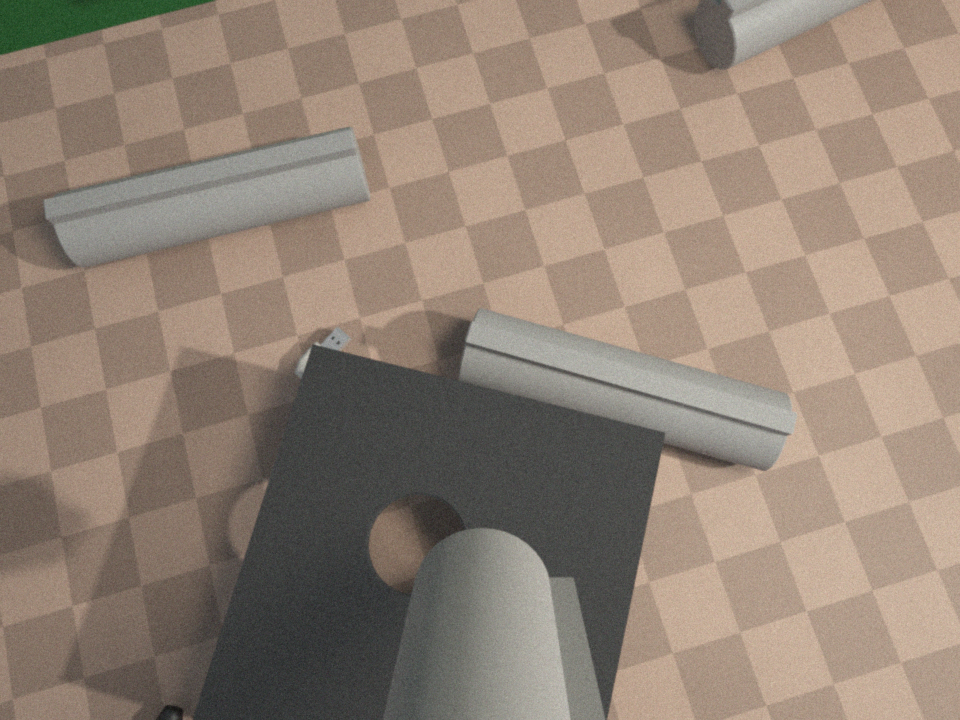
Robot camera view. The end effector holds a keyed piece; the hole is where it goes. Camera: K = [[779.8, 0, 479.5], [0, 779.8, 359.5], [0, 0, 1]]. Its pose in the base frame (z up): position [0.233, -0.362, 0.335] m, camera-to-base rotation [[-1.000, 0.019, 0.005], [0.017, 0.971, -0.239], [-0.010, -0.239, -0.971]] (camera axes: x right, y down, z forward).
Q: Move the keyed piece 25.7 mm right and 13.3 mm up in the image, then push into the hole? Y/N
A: No. That move goes the wrong way. Tilt the keyed piece's back end 23.4 deg up in the image, pivoting on its leading end. Turn it 14.0 deg clockwise, as seen from its back end. Shift the keyed piece 25.7 mm left and 13.3 mm up in the image. Then push it straight in.
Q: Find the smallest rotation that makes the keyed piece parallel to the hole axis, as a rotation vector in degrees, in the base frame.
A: [23, -1, 0]
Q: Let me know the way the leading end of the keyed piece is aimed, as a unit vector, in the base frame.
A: [-0.02, -0.40, -0.92]
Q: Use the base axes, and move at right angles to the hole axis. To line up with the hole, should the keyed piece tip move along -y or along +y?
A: -y
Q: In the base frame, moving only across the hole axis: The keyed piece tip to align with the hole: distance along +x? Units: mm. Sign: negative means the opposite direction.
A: 25.4
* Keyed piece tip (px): x=482, y=591
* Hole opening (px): x=416, y=543
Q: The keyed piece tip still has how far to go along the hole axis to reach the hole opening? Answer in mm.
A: Unclear when looking along the axis: probably 86 to 118 mm. A look from the side would settle it.
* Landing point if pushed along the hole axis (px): x=483, y=580
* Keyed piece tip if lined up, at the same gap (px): x=386, y=540
